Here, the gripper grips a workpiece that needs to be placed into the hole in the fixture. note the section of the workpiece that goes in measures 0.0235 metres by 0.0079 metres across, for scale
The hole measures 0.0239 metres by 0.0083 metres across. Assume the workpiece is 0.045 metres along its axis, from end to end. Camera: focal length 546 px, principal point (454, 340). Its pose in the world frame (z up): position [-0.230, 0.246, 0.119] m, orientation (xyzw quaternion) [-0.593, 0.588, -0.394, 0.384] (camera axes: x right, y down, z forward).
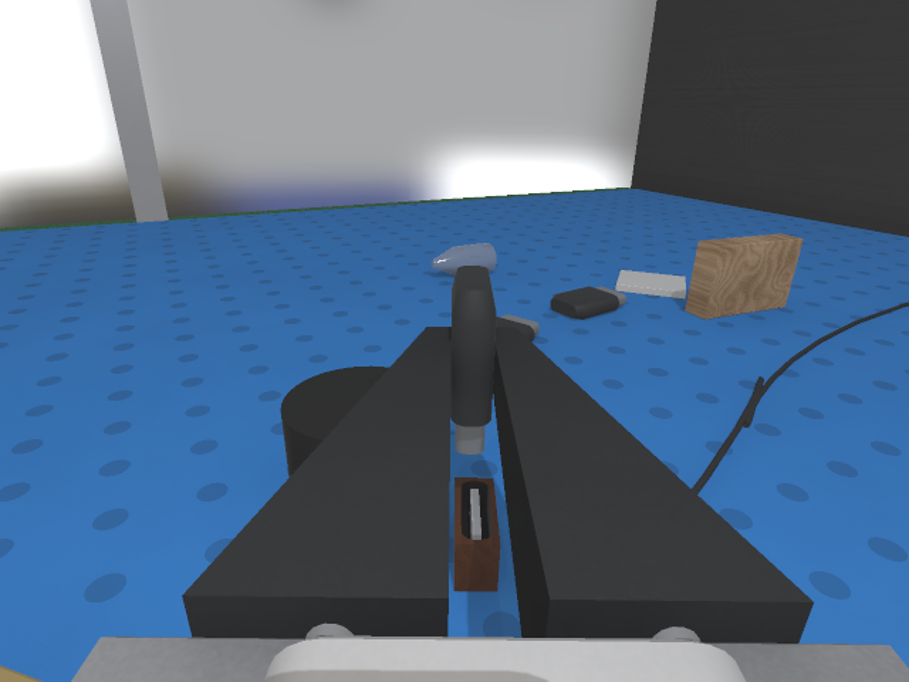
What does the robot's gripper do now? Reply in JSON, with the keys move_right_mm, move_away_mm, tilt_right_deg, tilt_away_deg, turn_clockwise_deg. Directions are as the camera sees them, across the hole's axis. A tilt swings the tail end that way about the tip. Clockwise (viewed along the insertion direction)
{"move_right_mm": 2.7, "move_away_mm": -11.9, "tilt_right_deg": 0, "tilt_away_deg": 0, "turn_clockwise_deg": 0}
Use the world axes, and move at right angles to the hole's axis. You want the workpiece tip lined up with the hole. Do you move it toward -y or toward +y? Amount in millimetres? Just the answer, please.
-y, 2 mm
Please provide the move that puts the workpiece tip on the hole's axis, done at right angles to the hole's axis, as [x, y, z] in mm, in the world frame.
[-12.0, -2.1, 0.0]
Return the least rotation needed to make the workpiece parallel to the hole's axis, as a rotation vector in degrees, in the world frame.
[0, 0, 0]
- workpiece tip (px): (468, 431)
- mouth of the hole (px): (475, 508)
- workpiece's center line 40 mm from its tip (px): (472, 297)
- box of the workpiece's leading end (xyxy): [454, 409, 484, 455]
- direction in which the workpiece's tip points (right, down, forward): [-0.02, 0.92, 0.39]
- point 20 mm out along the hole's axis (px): (478, 447)
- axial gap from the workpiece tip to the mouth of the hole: 17 mm
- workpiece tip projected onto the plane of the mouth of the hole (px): (467, 481)
